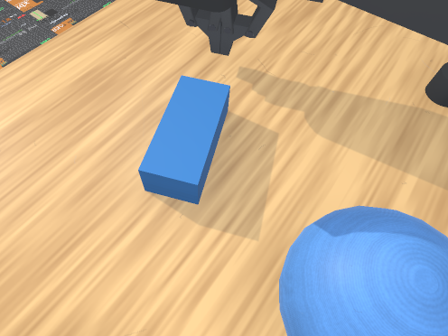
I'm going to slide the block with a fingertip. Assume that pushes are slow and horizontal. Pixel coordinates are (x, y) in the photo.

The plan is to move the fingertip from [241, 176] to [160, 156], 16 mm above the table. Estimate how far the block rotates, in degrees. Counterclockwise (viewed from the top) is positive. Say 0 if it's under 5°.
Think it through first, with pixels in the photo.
In the photo, it goes mostly left.
The center of mass is at [189, 136].
The push's line passes below the center of mass.
Pushing left, below the center of mass, turns it clockwise.
Answer: -44
